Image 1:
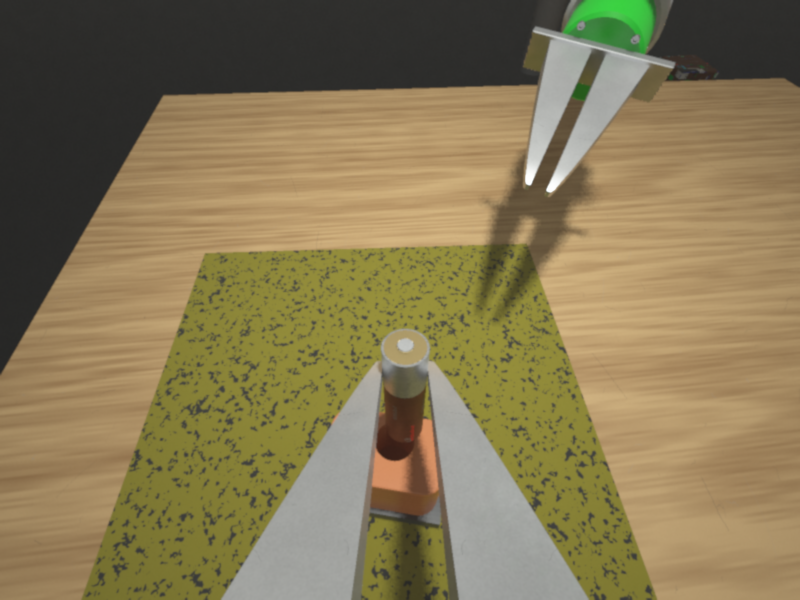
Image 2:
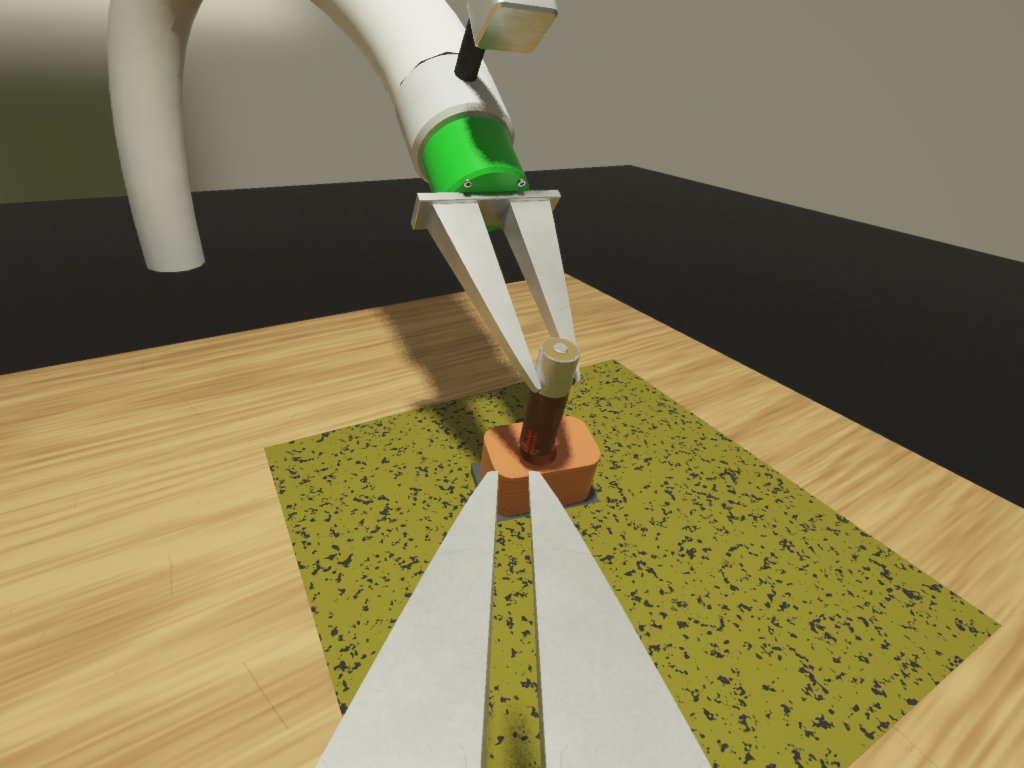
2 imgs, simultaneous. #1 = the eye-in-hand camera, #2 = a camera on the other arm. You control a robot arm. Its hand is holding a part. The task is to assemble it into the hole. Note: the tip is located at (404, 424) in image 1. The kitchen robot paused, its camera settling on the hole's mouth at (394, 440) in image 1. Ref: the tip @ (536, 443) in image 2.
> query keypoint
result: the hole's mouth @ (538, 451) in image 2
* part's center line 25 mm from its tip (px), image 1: (404, 401)
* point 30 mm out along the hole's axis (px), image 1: (396, 415)
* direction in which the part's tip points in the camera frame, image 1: [-0.01, 0.72, 0.70]
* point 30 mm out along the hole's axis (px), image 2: (545, 416)
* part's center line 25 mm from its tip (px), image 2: (544, 412)
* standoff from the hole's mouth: 12.8 mm
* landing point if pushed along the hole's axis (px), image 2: (533, 457)
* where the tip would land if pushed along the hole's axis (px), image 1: (403, 434)
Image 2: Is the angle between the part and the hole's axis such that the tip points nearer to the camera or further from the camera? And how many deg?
1° nearer
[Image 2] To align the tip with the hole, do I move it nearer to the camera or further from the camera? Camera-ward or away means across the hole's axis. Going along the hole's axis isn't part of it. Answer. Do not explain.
further
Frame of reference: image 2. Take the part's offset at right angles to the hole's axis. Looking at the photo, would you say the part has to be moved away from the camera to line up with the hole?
Yes
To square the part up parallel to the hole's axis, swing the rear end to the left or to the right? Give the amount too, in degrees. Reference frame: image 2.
2° left
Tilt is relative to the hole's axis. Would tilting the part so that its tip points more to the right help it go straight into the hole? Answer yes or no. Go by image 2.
yes
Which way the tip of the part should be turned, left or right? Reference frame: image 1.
It should be turned to the left.
